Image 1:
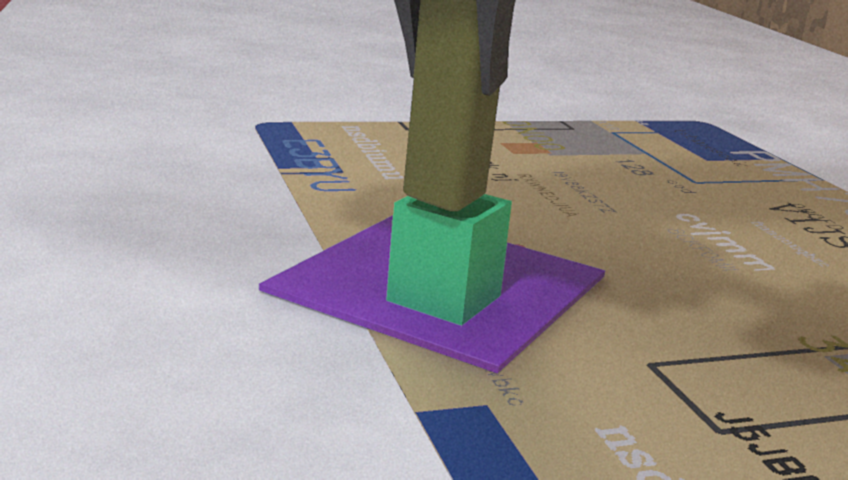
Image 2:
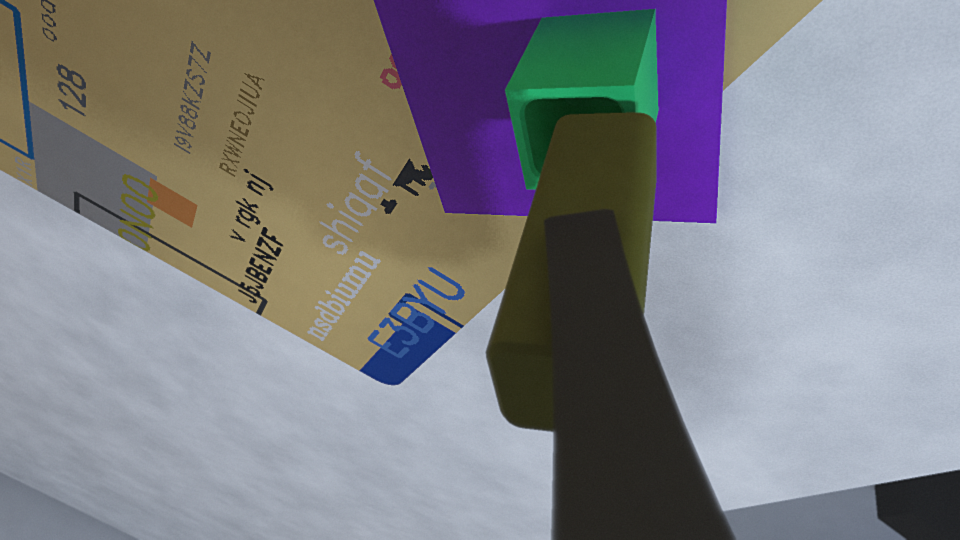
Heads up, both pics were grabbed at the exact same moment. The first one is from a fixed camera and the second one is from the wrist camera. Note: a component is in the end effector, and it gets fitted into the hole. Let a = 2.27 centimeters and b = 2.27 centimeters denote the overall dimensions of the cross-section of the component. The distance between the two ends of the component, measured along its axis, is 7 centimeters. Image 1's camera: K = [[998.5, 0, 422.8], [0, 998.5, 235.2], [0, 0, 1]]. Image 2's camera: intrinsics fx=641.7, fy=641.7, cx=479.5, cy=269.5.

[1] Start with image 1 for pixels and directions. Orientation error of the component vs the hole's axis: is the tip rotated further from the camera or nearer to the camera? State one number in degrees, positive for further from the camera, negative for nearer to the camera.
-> 5.0

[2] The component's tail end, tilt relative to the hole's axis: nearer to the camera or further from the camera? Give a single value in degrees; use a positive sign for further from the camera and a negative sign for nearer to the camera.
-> -5.0

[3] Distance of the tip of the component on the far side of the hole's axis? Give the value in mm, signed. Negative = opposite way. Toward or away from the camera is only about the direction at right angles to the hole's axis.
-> -8

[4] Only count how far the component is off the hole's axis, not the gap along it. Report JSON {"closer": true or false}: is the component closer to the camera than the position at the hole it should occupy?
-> {"closer": true}

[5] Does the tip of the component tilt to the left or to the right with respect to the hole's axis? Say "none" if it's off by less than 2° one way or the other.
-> none
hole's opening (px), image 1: x=454, y=201
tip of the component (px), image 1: x=444, y=194
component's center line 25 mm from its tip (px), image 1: x=452, y=124
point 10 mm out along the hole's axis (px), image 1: x=457, y=174
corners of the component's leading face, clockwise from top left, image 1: x=402, y=194, x=434, y=176, x=485, y=193, x=455, y=212
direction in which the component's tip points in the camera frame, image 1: [-0.09, 0.89, 0.45]
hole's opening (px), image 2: x=574, y=142
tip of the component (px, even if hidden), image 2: x=606, y=153
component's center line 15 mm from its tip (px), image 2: x=599, y=191
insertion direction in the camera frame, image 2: [0.30, -0.72, 0.63]
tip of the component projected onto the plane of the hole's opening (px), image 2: x=610, y=140
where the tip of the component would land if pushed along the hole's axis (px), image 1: x=443, y=208

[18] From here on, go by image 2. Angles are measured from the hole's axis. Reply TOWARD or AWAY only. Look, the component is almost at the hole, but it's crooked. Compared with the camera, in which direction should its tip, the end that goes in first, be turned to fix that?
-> TOWARD

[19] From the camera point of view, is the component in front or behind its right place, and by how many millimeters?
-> In front, 3 mm

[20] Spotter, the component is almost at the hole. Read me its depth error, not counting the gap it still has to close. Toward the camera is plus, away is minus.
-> +3 mm
